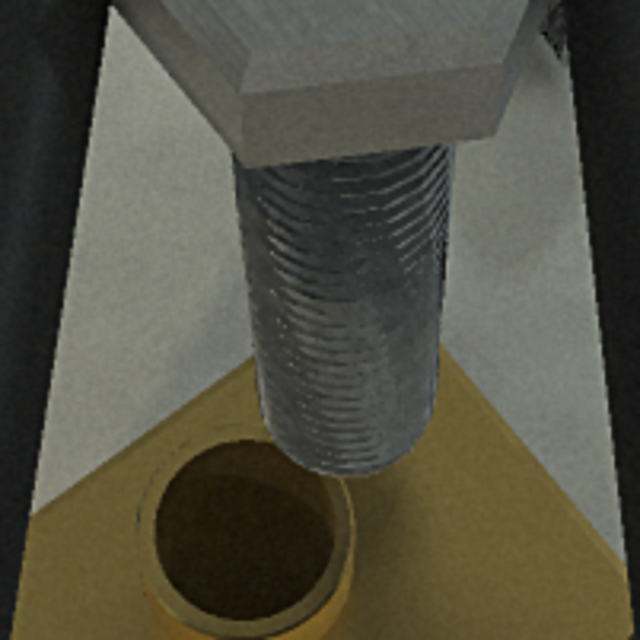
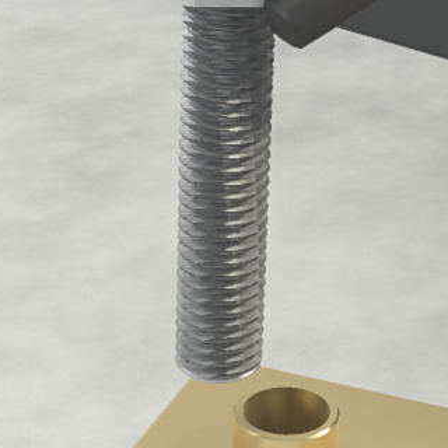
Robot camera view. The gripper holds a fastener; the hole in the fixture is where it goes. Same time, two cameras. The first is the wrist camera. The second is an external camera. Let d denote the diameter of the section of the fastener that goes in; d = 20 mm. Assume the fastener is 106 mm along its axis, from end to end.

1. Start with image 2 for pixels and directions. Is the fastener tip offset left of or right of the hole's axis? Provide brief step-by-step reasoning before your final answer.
Tip at [218, 362], hole at [286, 410]
Gap along the axis ≈ 10.6 mm
Pushed straight in, it lands at [217, 401]
Its miss has a component of 68.8 px left
Scale that way ≈ 4.35 px/mm
Offset = 68.8 / 4.35 = 15.8 mm
Answer: Left
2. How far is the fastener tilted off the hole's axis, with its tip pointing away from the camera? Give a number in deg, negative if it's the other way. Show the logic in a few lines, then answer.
If it were straight, the fastener would be seen about 58° from end-on
It's seen about 58° from end-on
Its back end leans 58 - 58 = 0°
Answer: 0
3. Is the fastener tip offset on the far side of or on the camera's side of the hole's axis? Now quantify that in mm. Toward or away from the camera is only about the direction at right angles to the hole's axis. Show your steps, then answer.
Image 2: tip at [218, 362], hole at [286, 410]
Image 1: tip at [346, 394], hole at [245, 528]
Let g be the gap along the axis, d the offset away from image 2's camera, and s the offset to the right in image 2
s ≈ -15.8 mm
In image 2 it looks 10.6 mm out along the axis: 0.84 g + 0.55 d + 0.01 s = 10.6
In image 1 it looks 12.5 mm across the axis (right is positive): 0.79 d - 0.62 s = 12.5
Solving: g = 10.6 mm, d = 3.4 mm
Answer: 3.4 mm to the far side
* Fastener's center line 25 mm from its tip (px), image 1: [345, 308]
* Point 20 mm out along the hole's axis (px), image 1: [239, 470]
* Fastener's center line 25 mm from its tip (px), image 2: [221, 267]
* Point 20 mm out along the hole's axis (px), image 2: [289, 336]
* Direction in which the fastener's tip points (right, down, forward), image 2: [-0.10, 0.88, 0.46]
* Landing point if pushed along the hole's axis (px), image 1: [345, 426]
